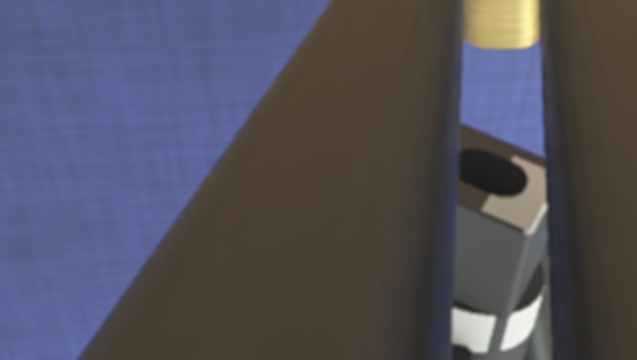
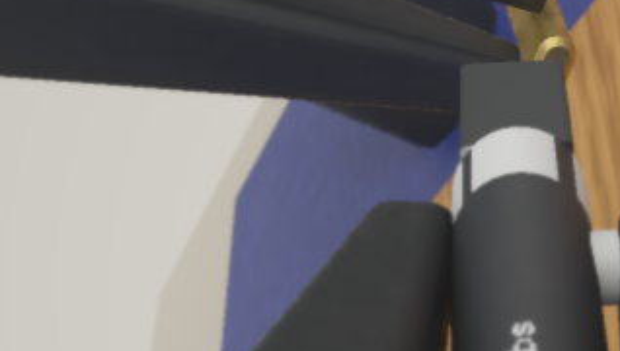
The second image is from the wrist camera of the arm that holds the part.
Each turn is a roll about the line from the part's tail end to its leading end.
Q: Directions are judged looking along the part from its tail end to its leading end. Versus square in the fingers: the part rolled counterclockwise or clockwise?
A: counterclockwise

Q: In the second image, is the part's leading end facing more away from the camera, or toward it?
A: away

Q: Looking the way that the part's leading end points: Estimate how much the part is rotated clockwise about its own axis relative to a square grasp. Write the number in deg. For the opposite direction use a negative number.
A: -2

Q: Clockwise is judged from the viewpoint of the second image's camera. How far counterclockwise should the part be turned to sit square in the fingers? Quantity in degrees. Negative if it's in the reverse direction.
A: -2

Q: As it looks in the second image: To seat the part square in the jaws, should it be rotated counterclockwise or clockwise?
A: clockwise
